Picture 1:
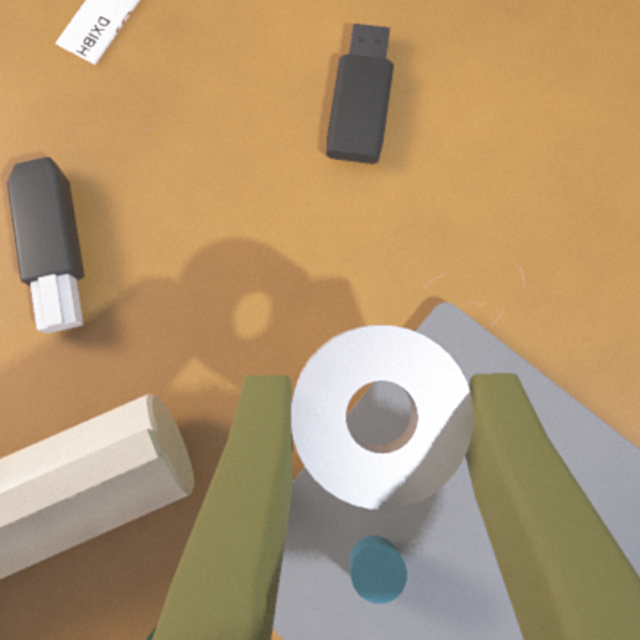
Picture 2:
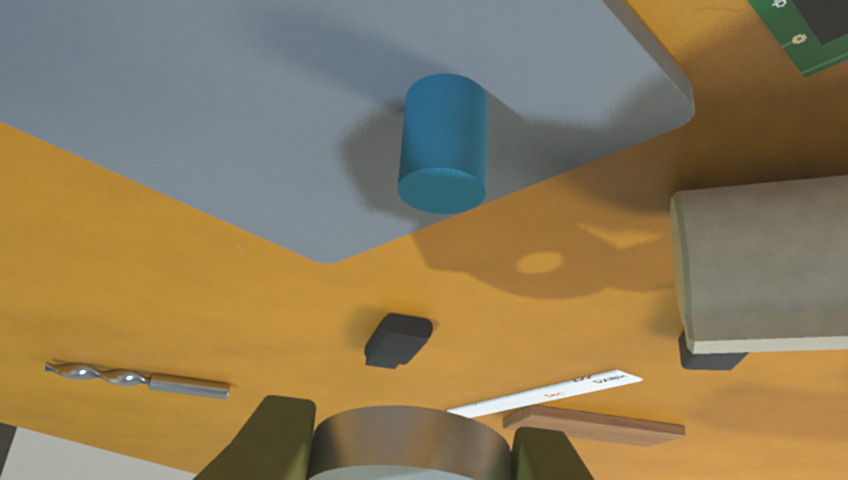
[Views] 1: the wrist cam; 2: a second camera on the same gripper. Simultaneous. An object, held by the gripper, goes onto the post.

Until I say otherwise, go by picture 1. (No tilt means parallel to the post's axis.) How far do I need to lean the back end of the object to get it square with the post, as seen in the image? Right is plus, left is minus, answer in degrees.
-2°
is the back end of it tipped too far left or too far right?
right
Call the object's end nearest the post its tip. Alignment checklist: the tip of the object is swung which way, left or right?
left
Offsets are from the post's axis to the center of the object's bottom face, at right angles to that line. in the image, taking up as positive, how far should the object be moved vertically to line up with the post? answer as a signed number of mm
-38 mm
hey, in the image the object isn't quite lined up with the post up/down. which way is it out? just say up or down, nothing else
up
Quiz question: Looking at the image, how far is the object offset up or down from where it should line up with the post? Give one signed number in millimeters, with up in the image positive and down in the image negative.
+38 mm
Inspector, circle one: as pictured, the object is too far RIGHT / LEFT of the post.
Left
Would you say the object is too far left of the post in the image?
Yes
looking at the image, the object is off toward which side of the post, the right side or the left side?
the left side
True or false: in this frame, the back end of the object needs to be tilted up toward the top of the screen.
True
